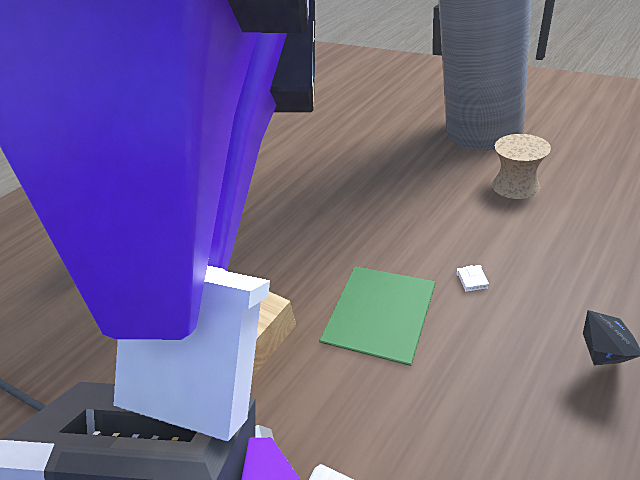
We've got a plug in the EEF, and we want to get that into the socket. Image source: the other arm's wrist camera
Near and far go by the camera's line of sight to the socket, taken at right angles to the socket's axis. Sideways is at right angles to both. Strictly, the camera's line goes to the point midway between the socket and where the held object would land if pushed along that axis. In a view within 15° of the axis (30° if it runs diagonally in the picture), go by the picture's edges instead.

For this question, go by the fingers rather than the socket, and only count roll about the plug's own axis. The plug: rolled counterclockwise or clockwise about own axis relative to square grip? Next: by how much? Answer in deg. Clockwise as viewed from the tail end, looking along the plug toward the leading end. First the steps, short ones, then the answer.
Across its leading end, its midline runs from [127, 398] to [237, 432]
Square in the fingers, that would run from [117, 406] to [243, 422]
So it's rolled about 16° clockwise
=> 16° clockwise

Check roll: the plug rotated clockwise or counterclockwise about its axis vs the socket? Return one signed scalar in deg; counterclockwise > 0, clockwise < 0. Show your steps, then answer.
Across its leading end, its midline runs from [127, 398] to [237, 432]
Matched to the socket, that would run from [120, 404] to [242, 425]
So it's rolled about 11° clockwise
=> -11

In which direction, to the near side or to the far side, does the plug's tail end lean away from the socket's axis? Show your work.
If it were straight, the plug would be seen about 62° from end-on
It's seen about 59° from end-on
Its tail end leans 62 - 59 = 3° to the near side, so its leading end points to the far side
=> Near side

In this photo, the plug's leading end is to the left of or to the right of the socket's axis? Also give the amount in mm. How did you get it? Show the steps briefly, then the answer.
Leading end at [180, 414], socket at [134, 424]
Gap along the axis ≈ 1.0 mm
Pushed straight in, it lands at [180, 422]
Its miss has a component of 46.3 px right
Scale that way ≈ 8.77 px/mm
Offset = 46.3 / 8.77 = 5.3 mm
=> 5.3 mm right

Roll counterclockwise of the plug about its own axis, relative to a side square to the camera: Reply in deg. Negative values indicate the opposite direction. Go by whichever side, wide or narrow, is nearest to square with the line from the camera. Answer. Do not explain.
-30

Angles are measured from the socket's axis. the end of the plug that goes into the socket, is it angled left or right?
left

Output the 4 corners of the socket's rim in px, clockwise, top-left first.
[58, 432], [85, 408], [206, 417], [190, 442]

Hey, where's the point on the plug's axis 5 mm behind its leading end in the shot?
[184, 376]

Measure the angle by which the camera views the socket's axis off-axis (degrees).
62

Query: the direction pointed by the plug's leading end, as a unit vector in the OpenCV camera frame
[-0.13, 0.98, 0.16]

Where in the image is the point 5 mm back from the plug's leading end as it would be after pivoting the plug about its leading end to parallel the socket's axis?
[179, 376]
